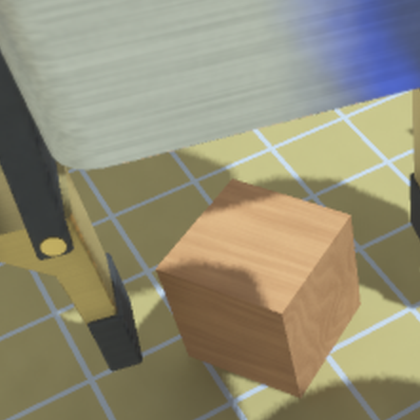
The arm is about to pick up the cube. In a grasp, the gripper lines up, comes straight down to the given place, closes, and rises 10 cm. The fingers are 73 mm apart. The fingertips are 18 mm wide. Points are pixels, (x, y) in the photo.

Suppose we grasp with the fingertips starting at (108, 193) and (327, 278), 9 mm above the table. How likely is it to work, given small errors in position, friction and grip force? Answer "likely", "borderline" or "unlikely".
unlikely
